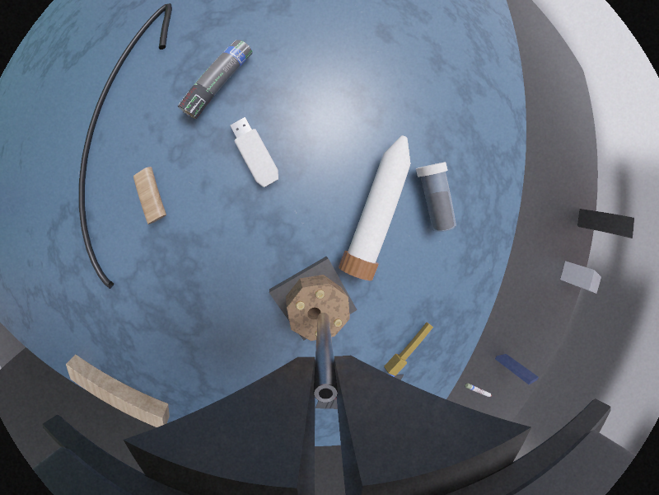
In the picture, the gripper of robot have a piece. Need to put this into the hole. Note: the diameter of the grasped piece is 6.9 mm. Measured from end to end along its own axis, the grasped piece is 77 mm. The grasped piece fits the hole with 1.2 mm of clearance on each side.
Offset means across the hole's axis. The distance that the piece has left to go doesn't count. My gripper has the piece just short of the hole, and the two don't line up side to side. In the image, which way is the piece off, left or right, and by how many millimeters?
Right, 4 mm
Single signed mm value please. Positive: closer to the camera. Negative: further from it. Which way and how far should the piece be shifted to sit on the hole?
-4
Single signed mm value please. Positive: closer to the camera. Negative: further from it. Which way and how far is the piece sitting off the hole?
4
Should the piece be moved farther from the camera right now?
Yes
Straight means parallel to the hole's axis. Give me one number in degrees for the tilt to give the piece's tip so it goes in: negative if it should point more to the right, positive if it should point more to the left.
+6°
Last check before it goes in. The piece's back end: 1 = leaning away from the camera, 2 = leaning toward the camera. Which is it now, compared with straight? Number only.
2
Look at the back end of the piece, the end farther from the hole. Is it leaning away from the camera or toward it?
Toward it
